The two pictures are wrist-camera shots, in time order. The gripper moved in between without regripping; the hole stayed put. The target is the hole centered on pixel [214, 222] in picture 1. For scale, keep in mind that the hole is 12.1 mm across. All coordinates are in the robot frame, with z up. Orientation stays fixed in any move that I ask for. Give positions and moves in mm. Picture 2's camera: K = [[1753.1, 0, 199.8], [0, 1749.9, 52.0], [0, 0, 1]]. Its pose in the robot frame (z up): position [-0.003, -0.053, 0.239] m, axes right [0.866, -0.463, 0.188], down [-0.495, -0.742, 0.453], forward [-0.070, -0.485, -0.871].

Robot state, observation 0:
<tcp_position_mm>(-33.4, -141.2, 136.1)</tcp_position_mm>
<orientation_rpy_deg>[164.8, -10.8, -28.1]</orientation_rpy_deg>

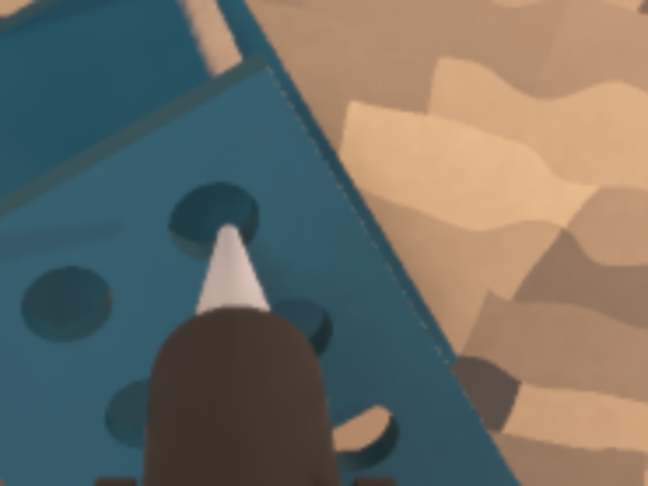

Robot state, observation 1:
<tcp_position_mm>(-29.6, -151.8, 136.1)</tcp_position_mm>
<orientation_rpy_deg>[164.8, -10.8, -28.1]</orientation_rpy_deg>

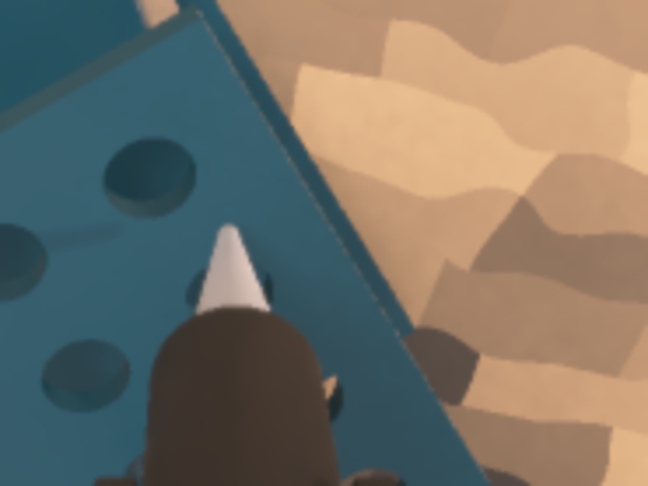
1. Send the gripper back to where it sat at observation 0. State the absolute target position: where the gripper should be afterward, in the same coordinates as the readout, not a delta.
(-33.4, -141.2, 136.1)
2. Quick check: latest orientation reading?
[164.8, -10.8, -28.1]
